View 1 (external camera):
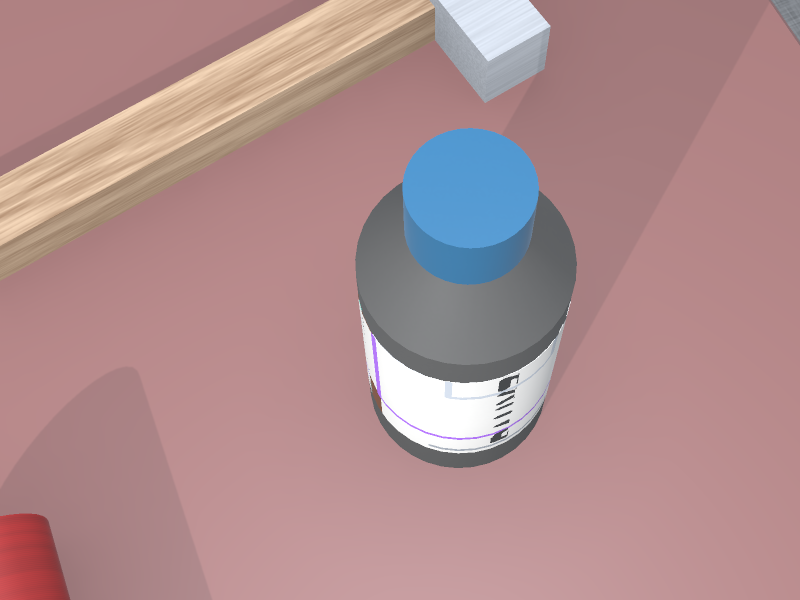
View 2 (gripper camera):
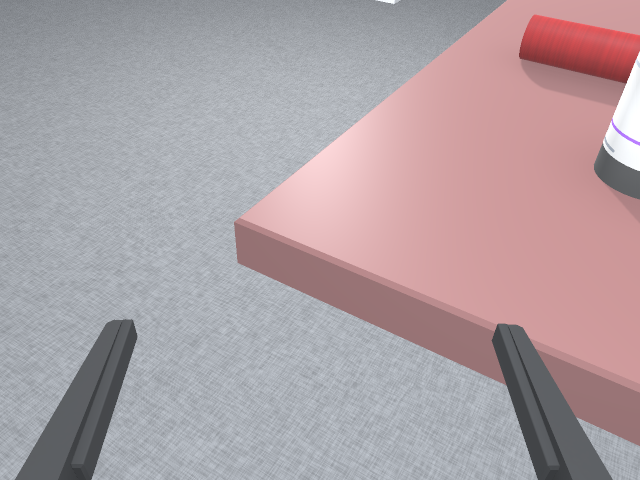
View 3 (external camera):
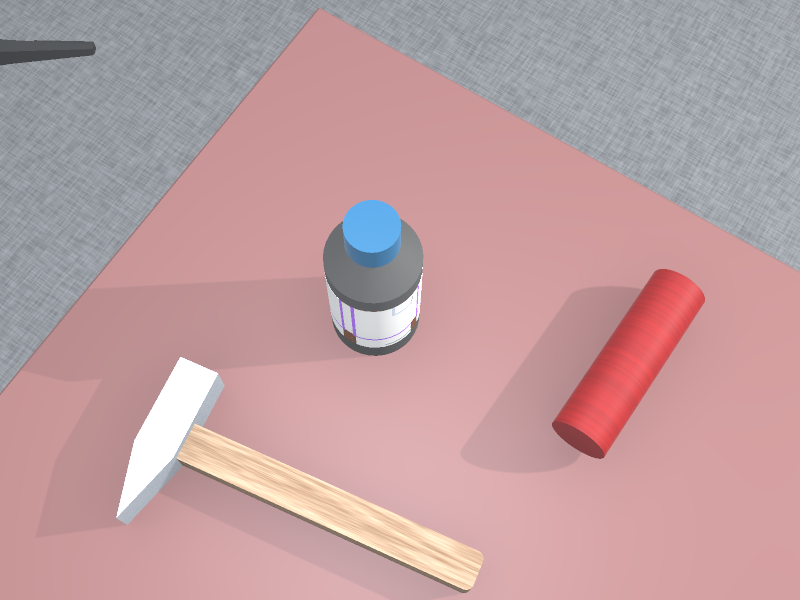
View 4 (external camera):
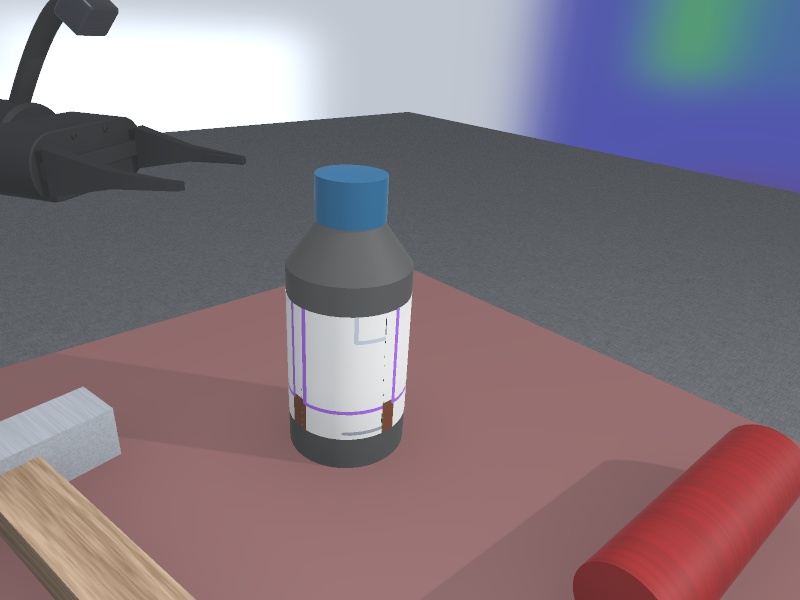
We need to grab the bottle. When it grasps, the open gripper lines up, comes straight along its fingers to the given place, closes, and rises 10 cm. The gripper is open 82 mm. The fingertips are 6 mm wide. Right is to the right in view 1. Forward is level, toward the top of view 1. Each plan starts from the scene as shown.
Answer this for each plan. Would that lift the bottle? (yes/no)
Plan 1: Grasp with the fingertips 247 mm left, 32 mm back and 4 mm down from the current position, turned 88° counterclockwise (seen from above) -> yes
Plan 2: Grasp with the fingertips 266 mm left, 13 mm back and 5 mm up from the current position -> no
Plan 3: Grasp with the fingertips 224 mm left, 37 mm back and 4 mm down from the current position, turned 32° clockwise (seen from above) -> no
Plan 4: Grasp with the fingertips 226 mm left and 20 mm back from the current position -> no
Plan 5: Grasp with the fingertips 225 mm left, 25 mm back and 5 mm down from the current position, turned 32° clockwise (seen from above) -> no
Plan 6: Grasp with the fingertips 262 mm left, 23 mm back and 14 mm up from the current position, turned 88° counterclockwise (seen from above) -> no
